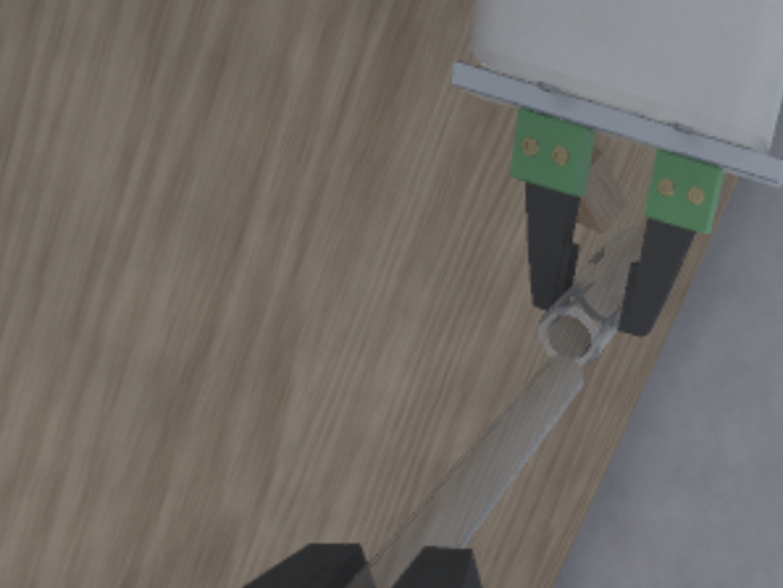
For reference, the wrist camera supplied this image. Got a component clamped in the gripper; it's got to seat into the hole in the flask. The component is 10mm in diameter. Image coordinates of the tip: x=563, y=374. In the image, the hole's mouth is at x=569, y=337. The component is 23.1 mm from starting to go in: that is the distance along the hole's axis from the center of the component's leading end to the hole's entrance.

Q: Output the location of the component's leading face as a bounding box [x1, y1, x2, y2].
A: [542, 354, 583, 394]
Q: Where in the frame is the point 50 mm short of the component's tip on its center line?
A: x=481, y=476
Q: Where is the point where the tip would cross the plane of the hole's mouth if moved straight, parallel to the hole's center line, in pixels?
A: x=590, y=341
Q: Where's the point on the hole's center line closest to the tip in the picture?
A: x=540, y=371
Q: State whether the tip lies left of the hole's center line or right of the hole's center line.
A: Right
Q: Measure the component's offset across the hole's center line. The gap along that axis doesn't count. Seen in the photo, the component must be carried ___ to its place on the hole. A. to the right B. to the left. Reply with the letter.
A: B
